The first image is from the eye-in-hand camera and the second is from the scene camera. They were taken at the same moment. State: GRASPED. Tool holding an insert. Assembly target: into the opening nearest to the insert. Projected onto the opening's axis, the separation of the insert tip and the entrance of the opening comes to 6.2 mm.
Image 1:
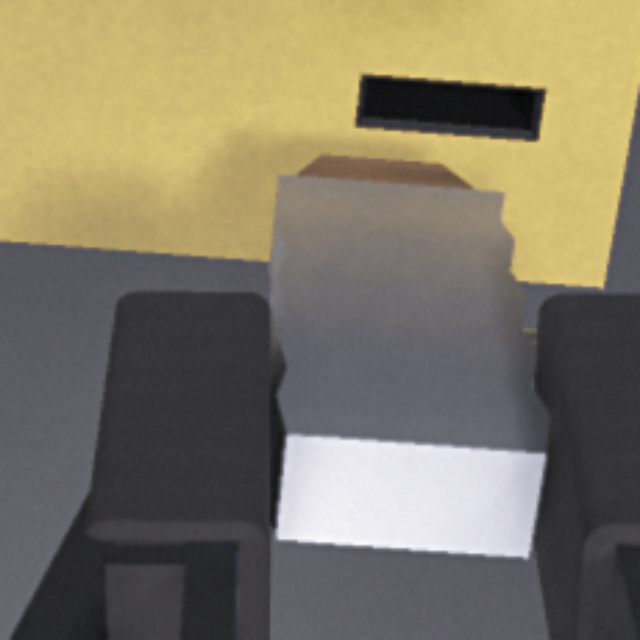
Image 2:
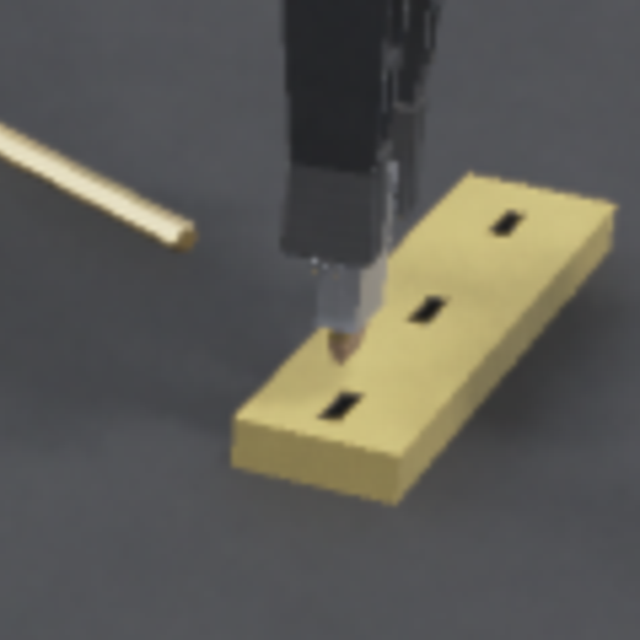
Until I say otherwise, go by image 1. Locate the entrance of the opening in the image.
(450, 108)
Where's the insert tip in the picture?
(380, 172)
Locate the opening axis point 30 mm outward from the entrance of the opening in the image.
(497, 410)
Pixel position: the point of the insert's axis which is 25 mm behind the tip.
(404, 442)
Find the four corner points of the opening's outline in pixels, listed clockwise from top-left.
(367, 81), (537, 94), (531, 134), (363, 121)
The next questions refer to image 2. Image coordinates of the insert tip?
(346, 355)
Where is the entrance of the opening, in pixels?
(340, 406)
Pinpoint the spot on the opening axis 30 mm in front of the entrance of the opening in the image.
(359, 218)
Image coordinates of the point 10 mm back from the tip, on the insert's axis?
(352, 293)
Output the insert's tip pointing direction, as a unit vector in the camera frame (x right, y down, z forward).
[-0.05, 0.88, 0.48]
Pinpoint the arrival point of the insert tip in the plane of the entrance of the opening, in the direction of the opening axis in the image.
(342, 393)
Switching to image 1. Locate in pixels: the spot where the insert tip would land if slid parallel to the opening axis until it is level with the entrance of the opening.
(376, 121)
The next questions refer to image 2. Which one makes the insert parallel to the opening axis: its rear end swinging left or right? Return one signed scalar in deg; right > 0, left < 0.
0
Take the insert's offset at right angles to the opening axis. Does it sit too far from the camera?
Yes.
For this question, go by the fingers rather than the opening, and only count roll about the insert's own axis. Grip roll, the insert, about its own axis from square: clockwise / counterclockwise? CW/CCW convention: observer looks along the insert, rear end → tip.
Clockwise
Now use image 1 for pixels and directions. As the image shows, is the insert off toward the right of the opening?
No
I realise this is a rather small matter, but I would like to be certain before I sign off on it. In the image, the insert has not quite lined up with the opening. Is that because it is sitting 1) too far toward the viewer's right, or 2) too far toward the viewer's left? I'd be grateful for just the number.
2
